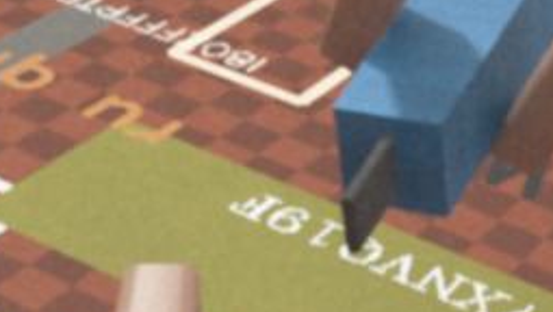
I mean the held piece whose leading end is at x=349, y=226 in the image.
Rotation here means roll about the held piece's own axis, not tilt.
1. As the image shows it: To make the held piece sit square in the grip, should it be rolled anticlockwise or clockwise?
clockwise
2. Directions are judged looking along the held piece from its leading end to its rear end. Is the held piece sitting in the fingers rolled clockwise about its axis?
no
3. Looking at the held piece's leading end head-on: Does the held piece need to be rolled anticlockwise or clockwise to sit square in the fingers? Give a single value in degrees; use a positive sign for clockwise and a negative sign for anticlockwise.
28.2
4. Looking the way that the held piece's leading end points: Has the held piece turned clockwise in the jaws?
yes
